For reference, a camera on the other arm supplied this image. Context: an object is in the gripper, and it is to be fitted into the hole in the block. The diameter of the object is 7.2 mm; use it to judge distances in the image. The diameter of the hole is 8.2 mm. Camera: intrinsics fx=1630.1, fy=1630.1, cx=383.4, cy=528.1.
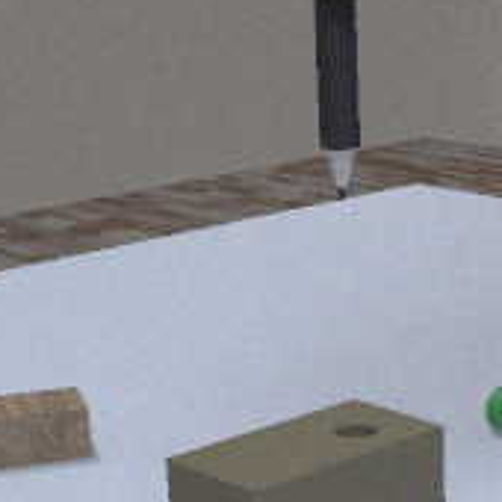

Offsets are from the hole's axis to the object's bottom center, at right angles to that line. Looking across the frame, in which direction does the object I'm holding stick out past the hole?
To the left.
